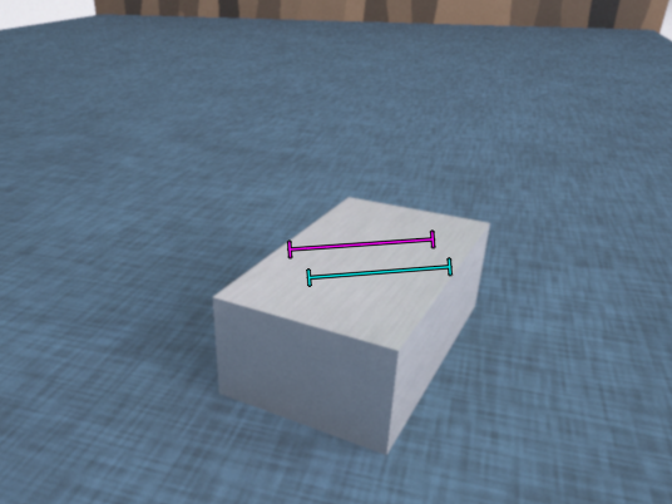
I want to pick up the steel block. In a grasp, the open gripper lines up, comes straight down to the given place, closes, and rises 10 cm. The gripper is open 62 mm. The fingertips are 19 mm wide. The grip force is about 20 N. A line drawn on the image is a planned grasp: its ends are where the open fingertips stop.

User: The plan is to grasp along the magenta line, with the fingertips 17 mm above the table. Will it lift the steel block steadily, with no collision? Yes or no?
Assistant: No
